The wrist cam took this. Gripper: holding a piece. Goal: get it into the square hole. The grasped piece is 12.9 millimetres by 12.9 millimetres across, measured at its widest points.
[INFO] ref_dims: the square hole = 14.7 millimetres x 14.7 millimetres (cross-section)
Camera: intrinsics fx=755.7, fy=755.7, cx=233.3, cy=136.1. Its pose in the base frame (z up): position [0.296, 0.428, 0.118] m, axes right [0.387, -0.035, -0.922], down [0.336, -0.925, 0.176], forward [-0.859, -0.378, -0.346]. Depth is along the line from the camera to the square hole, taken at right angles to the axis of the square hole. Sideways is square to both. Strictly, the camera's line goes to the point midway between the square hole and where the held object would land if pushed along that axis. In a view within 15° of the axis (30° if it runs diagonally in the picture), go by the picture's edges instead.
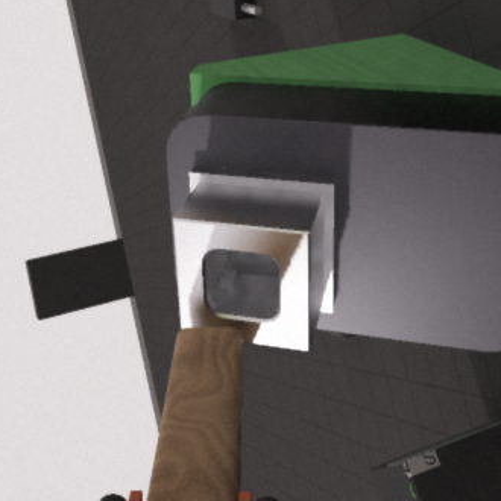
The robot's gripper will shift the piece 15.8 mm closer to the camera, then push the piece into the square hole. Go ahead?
Not yet. Tilt the piece's rear end 10° left and 13° farther from the camera, pivoting on its tip. Then make that move, and guide it straight in.

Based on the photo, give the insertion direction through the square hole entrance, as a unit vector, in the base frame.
[-0.79, 0.00, -0.62]

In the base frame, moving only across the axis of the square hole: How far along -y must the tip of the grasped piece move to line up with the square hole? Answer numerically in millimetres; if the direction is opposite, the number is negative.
-14.5

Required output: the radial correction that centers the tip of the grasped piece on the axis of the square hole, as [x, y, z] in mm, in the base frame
[3.7, 14.5, -4.8]
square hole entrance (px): (241, 286)
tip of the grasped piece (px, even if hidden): (209, 354)
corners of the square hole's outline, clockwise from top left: (203, 249), (278, 257), (279, 323), (207, 313)
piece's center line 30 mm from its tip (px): (200, 454)
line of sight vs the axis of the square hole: 37°
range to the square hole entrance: 14.8 cm
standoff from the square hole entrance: 3.3 mm
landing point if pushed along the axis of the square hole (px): (214, 344)
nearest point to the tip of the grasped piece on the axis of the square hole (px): (237, 296)
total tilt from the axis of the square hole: 16°
